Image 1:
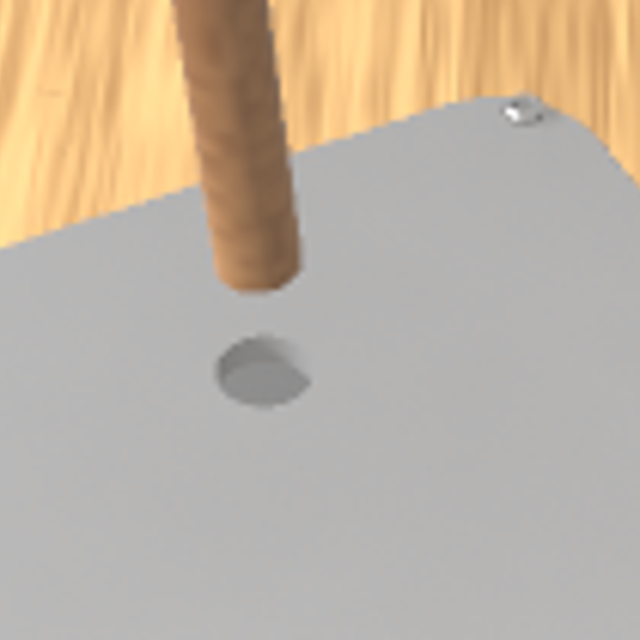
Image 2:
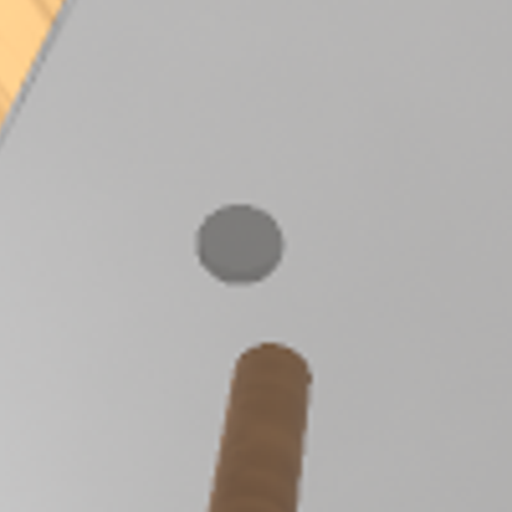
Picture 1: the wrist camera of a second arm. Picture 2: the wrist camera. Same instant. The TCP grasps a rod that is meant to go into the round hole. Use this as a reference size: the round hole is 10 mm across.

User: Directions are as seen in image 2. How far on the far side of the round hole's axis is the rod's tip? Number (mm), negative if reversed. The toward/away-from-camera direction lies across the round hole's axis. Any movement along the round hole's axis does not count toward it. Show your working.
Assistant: Image 2: tip at (272, 377), round hole at (239, 245)
Image 1: tip at (259, 262), round hole at (264, 371)
Let g be the gap along the axis, d the offset away from image 2's camera, and s the offset to the right in image 2
s ≈ 4.0 mm
In image 2 it looks 13.5 mm out along the axis: 0.41 g + 0.91 d - 0.02 s = 13.5
In image 1 it looks 10.2 mm out along the axis: 0.7 g - 0.56 d - 0.45 s = 10.2
Solving: g = 21.4 mm, d = 5.3 mm
Answer: 5.3
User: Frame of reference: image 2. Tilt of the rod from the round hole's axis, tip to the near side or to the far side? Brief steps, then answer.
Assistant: Tip at (272, 377)
20 mm back along its center line: (256, 487)
If it were straight, that would be at (270, 479)
The difference has a component of 8.7 px to the far side
At about 9.0 px/mm, that's 8.7 / 9.0 = 1.0 mm
Its back end leans asin(1.0 / 20) = 3° that way, so its tip points to the near side
Answer: Near side
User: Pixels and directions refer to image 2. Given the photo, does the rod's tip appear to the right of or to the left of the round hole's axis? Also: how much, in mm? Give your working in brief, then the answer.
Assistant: Tip at (272, 377), round hole at (239, 245)
Gap along the axis ≈ 21.4 mm
Pushed straight in, it lands at (273, 288)
Its miss has a component of 35.2 px right
Scale that way ≈ 8.74 px/mm
Offset = 35.2 / 8.74 = 4.0 mm
Answer: Right, 4.0 mm
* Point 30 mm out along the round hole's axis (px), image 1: (257, 146)
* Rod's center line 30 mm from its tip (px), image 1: (221, 12)
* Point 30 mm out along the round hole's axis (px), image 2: (232, 370)
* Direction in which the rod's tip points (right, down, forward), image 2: [0.08, -0.56, 0.83]
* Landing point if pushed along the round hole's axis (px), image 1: (264, 419)
